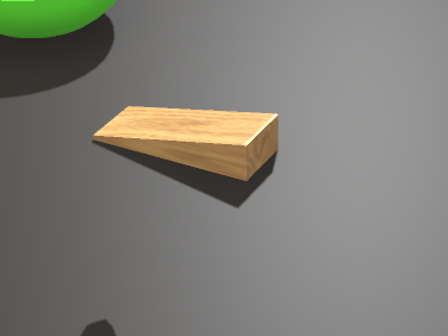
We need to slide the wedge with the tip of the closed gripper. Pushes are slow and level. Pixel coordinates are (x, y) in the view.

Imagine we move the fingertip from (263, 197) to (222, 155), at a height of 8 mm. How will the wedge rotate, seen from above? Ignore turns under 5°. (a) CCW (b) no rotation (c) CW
a
